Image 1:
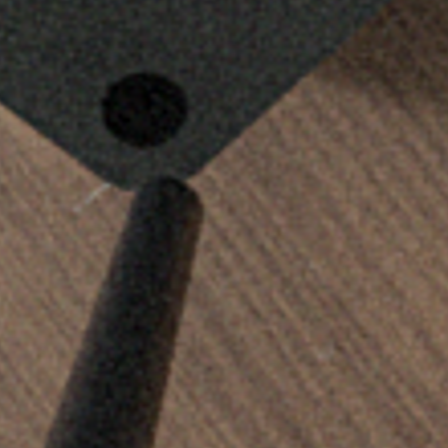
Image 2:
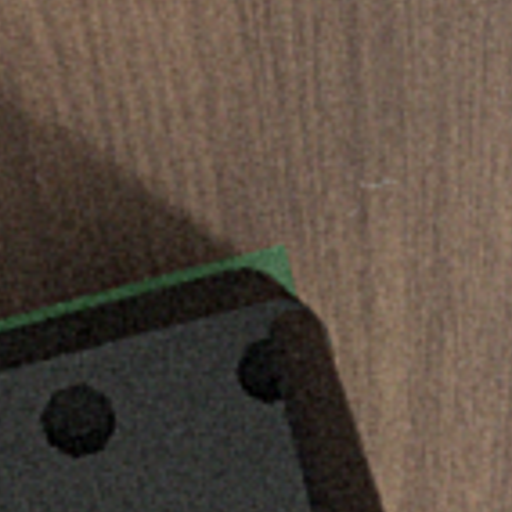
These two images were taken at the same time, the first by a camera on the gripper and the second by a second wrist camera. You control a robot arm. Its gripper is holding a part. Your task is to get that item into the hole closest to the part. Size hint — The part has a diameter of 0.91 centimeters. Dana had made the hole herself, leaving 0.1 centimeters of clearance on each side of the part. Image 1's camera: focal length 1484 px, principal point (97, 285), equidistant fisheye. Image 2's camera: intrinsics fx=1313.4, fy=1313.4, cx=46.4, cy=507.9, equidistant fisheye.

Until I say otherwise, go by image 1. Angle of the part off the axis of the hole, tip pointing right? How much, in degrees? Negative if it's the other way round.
7
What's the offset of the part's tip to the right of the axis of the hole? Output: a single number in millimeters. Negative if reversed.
1.9
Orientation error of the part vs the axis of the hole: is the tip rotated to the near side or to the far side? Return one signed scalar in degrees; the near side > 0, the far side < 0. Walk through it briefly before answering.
If it were straight, the part would be seen about 35° from end-on
It's seen about 20° from end-on
Its tail end leans 35 - 20 = 15° to the near side, so its tip points to the far side
Final answer: -15
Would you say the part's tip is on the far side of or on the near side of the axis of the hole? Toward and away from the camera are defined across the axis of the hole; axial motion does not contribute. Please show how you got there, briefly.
Image 1: tip at (167, 210), hole at (145, 110)
Image 2: tip at (295, 332), hole at (269, 370)
Let g be the gap along the axis, d the offset away from image 1's camera, and s the offset to the right in image 1
s ≈ 1.9 mm
In image 1 it looks 12.3 mm out along the axis: 0.51 g + 0.86 d - 0.01 s = 12.3
In image 2 it looks 6.9 mm across the axis (right is positive): 0.92 d - 0.4 s = 6.9
Solving: g = 10.1 mm, d = 8.3 mm
Final answer: far side
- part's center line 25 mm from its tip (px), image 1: (144, 289)
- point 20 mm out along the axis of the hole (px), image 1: (150, 201)
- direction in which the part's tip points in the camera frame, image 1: [0.14, -0.38, 0.91]
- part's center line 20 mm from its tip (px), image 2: (313, 394)
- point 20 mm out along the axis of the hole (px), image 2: (289, 397)
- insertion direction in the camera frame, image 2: [0.01, -0.30, 0.95]
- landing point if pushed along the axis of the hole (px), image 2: (284, 322)
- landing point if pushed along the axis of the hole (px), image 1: (163, 165)
